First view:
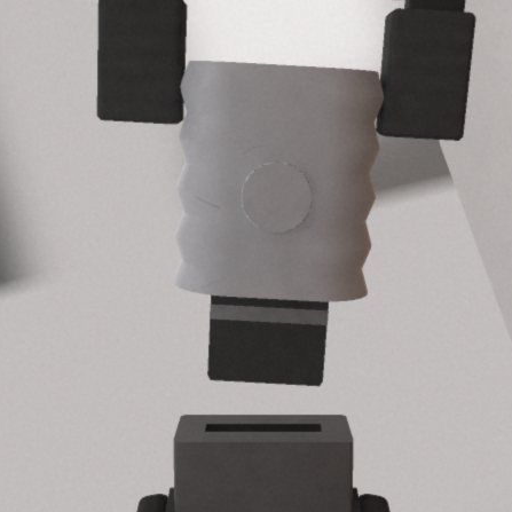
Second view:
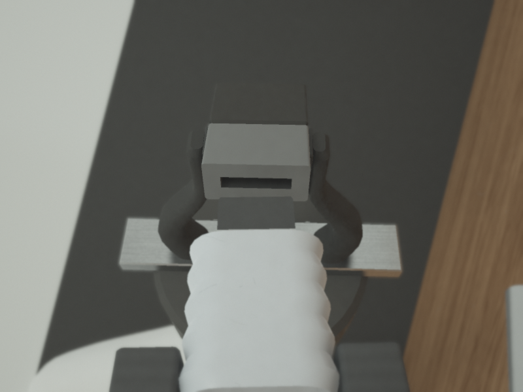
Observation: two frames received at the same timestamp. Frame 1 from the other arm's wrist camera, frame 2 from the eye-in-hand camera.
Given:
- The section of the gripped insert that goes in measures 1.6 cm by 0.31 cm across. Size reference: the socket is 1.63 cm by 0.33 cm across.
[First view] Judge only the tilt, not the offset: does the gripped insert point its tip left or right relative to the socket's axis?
Left

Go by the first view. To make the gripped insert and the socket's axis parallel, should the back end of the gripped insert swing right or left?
Left

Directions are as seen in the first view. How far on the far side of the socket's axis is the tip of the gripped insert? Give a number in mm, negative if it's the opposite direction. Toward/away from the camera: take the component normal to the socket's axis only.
+1

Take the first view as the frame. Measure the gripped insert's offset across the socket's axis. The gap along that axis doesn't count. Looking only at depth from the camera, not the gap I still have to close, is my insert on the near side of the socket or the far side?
It's on the far side.

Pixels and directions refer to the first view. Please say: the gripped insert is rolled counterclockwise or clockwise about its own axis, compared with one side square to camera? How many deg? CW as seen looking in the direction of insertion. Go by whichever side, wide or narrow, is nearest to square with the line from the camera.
1° counterclockwise

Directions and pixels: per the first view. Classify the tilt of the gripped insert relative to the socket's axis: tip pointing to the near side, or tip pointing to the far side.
Far side

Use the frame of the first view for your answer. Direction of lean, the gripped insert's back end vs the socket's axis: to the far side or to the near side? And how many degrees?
3° to the near side
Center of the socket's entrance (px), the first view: (263, 427)
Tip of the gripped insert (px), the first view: (264, 379)
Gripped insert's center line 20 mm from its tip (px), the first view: (273, 239)
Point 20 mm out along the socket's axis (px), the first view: (263, 287)
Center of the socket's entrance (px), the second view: (256, 183)
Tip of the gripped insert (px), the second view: (255, 201)
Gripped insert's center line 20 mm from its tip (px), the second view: (257, 280)
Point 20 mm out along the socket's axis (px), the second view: (251, 252)
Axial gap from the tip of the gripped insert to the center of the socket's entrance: 7 mm
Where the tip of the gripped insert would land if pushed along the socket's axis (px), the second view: (256, 180)
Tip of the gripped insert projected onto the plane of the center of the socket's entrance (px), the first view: (264, 425)

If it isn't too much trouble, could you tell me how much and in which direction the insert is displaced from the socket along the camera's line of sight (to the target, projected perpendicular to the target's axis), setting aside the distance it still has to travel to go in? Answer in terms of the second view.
1 mm toward the camera
